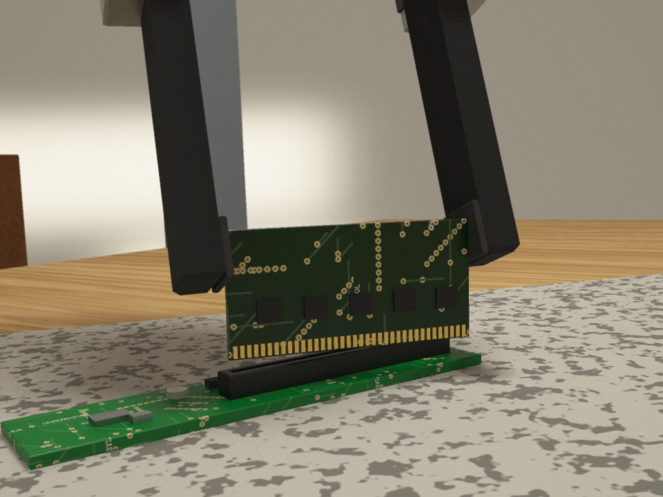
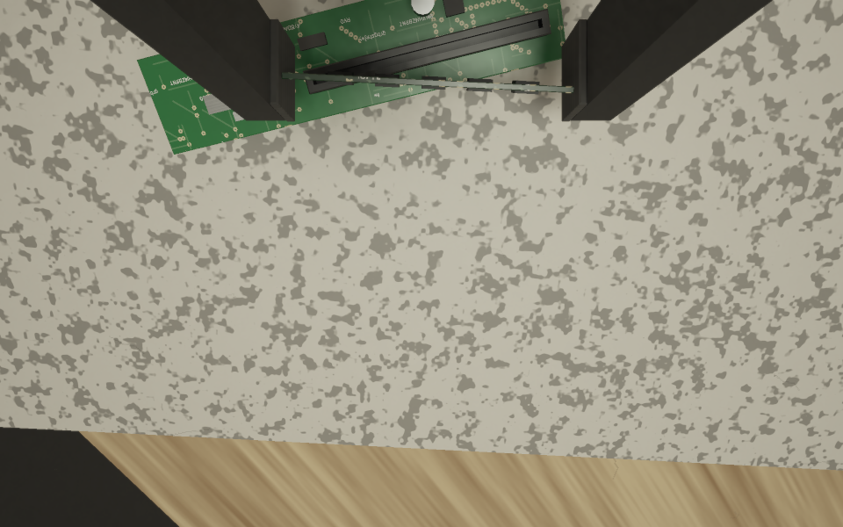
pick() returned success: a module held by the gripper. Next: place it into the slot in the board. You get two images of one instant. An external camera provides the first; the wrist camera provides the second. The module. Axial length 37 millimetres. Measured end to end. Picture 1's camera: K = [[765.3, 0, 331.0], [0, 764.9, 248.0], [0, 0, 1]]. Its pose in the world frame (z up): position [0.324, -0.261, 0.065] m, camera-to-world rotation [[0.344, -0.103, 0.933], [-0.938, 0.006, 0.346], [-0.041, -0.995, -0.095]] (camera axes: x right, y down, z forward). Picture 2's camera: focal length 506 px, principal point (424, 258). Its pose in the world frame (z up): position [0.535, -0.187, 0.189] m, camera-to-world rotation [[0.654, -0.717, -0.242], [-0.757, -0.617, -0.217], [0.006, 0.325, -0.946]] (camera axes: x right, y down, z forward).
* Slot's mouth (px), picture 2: (425, 52)
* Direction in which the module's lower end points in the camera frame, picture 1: [0.03, 0.99, 0.10]
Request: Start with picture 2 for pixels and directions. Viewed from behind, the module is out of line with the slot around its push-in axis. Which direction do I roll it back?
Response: Counterclockwise
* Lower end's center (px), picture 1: (354, 347)
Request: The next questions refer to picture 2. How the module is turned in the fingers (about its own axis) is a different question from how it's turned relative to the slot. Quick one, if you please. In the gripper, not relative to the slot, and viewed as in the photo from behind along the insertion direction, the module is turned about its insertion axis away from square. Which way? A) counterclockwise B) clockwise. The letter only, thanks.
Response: B
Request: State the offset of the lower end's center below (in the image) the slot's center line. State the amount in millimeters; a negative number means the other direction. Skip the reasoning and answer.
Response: 9
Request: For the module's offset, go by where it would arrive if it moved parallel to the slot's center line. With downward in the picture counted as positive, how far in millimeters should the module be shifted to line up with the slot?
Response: -9 mm
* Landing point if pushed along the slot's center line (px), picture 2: (426, 82)
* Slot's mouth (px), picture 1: (343, 350)
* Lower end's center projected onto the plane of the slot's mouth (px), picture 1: (354, 356)
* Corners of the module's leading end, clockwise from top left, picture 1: (233, 359), (462, 336), (464, 337), (234, 360)
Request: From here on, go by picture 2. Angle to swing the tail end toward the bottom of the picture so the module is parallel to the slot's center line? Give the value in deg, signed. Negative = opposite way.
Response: 0
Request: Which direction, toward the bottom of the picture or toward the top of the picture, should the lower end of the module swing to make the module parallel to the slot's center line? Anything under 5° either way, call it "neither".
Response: neither
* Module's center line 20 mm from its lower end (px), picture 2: (427, 82)
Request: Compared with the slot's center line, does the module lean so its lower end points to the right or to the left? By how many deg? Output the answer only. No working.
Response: 1° left
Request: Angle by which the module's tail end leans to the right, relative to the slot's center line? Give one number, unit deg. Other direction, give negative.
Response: 1
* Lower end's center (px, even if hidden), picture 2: (426, 82)
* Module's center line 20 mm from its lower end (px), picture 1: (352, 281)
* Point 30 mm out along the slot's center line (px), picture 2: (426, 45)
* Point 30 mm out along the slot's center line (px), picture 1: (339, 254)
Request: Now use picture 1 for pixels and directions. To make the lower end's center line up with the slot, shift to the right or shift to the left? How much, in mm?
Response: 3 mm left
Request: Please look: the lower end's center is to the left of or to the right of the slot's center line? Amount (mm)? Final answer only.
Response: 3 mm right
